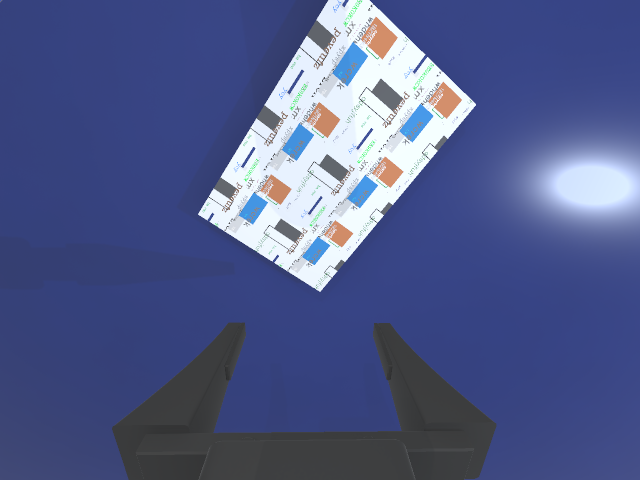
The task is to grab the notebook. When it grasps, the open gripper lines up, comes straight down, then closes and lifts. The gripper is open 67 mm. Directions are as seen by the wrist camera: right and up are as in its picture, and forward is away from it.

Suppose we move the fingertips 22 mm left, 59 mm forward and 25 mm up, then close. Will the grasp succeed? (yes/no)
no
